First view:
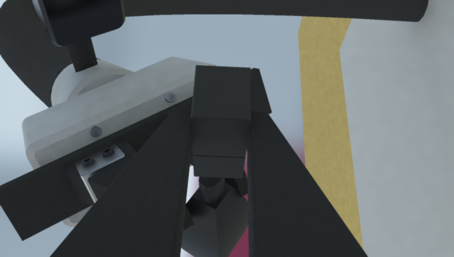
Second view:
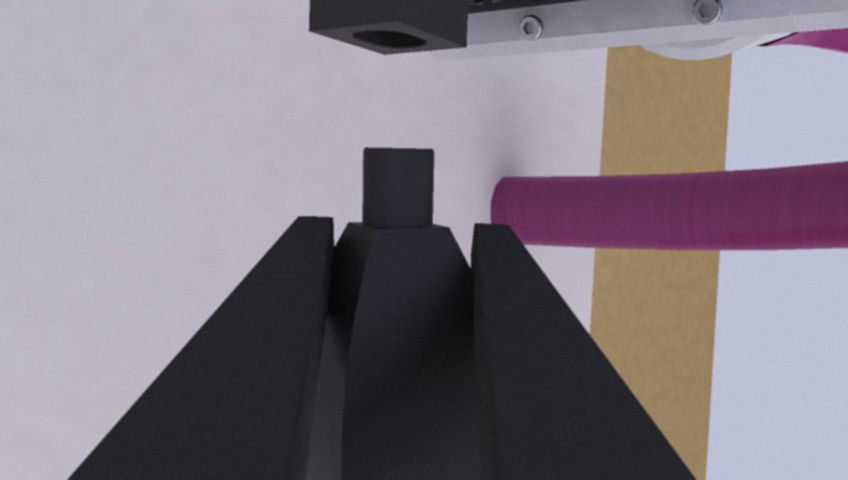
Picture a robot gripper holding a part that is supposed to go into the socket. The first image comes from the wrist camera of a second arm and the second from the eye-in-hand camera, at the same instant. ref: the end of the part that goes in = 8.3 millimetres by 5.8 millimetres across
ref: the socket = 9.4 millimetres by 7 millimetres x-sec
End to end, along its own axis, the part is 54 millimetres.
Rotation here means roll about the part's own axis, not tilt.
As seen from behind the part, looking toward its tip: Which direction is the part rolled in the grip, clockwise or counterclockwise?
Clockwise
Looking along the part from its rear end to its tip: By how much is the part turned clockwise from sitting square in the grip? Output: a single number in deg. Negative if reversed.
25
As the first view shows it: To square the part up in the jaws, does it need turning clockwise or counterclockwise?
Clockwise
